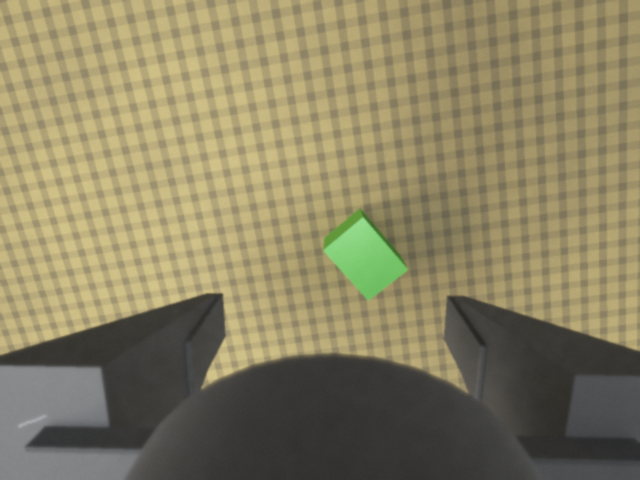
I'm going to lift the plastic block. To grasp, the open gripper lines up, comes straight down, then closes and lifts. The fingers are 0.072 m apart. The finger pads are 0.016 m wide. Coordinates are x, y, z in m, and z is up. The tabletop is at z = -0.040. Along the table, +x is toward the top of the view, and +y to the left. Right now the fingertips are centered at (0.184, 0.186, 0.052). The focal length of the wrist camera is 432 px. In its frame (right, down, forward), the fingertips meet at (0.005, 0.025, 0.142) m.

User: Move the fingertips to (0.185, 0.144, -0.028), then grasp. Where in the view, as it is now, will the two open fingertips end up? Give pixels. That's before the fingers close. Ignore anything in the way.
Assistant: (345, 248) and (489, 249)

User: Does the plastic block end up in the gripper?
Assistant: No

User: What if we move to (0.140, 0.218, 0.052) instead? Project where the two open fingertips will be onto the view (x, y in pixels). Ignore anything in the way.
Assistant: (142, 427) and (343, 431)

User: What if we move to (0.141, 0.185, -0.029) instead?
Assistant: (268, 326) and (403, 327)

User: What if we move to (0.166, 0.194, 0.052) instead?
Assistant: (203, 362) and (416, 365)

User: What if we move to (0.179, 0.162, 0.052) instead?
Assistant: (298, 329) and (519, 331)
